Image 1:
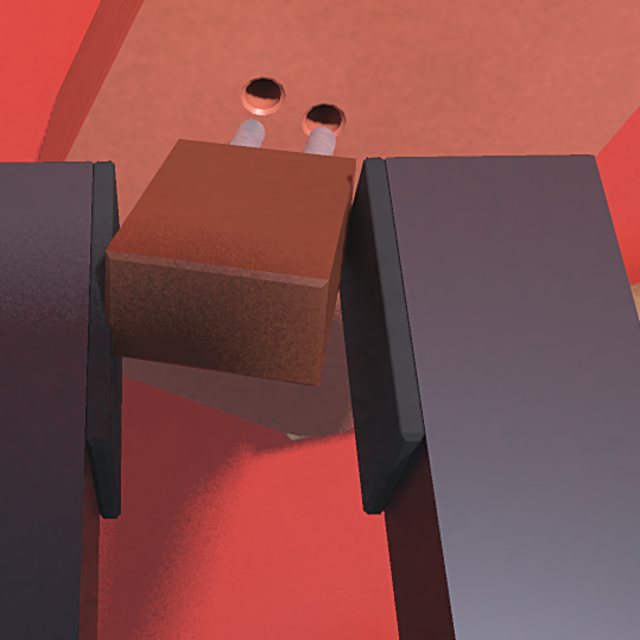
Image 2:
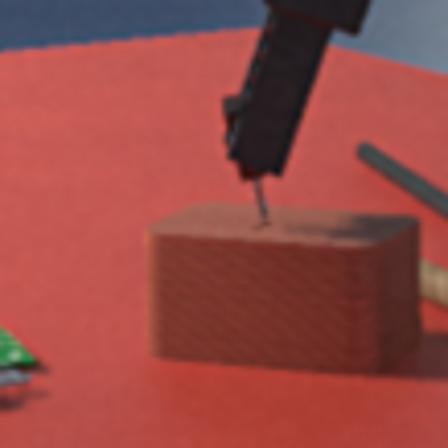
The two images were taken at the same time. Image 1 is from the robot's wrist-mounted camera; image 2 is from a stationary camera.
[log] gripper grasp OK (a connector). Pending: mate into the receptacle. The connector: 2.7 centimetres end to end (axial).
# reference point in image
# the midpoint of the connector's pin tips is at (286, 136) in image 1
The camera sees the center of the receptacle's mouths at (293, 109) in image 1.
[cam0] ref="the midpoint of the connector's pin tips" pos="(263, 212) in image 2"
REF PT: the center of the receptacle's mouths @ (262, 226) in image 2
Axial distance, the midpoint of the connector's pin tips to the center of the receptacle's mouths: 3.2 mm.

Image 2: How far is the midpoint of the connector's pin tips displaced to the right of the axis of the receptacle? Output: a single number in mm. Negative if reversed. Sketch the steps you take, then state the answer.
Tip at (263, 212), receptacle at (262, 226)
Gap along the axis ≈ 3.2 mm
Pushed straight in, it lands at (264, 227)
Its miss has a component of 1.3 px to the right
Scale that way ≈ 4.44 px/mm
Offset = 1.3 / 4.44 = 0.3 mm
=> 0.3
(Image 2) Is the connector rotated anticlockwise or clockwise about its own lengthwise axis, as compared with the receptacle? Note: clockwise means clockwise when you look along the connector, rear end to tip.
Anticlockwise
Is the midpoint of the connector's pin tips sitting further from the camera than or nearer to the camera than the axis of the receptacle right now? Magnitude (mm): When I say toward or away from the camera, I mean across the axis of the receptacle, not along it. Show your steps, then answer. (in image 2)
Image 2: tip at (263, 212), receptacle at (262, 226)
Image 1: tip at (286, 136), receptacle at (293, 109)
Let g be the gap along the axis, d the offset away from image 2's camera, and s the offset to the right in image 2
s ≈ 0.3 mm
In image 2 it looks 3.0 mm out along the axis: 0.98 g + 0.21 d = 3.0
In image 1 it looks -0.6 mm across the axis (right is positive): 0.99 d - 0.15 s = -0.6
Solving: g = 3.2 mm, d = -0.6 mm
=> Nearer, 0.6 mm
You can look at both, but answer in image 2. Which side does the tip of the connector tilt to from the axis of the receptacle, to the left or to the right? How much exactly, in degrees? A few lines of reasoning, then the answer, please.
Tip at (263, 212)
20 mm back along its center line: (242, 131)
If it were straight, that would be at (261, 124)
The difference has a component of 19.5 px to the left
At about 4.46 px/mm, that's 19.5 / 4.46 = 4.4 mm
Its rear end leans asin(4.4 / 20) = 13° that way, so its tip points to the right
=> Right, 13 degrees
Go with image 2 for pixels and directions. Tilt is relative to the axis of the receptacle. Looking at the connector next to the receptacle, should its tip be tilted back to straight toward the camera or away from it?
Its tip should be tilted back toward the camera.
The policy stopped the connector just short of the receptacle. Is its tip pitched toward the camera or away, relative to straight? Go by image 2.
Its tip is pitched away from the camera.
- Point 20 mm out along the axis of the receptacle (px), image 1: (305, 289)
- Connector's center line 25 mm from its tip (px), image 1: (219, 301)
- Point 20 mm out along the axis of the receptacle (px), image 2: (260, 138)
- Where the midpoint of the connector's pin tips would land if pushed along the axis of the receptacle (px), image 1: (285, 112)
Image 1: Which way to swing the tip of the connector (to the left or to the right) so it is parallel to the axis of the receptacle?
Left
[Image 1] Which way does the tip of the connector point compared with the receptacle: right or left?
Right
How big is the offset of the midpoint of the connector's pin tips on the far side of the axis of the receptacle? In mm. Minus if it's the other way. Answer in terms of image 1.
0.2
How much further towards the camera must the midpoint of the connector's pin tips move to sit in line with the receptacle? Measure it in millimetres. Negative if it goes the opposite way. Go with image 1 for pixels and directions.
0.2
